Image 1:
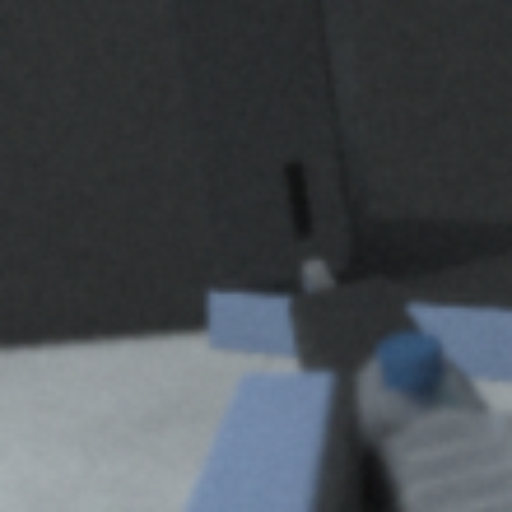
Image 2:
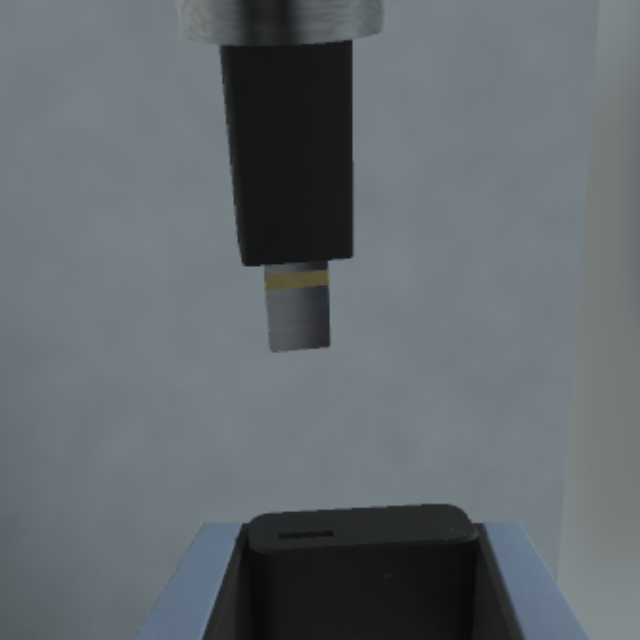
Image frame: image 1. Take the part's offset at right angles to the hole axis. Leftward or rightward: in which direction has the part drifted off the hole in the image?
Rightward

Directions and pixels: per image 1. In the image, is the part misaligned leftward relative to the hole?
No

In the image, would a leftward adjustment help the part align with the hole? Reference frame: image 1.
Yes

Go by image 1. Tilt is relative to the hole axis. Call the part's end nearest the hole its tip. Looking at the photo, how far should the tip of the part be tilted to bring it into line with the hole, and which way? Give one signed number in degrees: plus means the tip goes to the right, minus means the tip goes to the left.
16°
